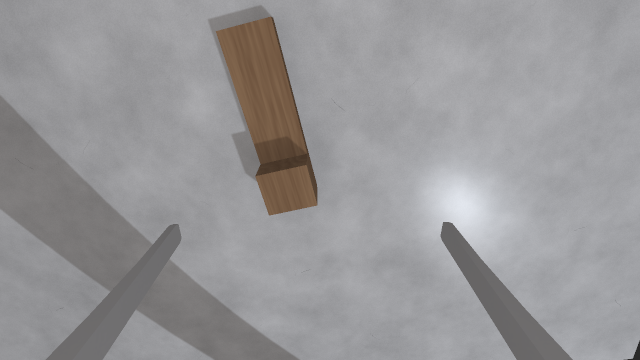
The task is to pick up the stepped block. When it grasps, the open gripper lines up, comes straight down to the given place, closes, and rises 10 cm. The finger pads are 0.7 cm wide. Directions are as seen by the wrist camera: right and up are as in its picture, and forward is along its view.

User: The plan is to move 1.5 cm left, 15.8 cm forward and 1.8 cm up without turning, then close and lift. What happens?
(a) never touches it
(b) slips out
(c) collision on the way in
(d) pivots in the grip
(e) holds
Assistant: e
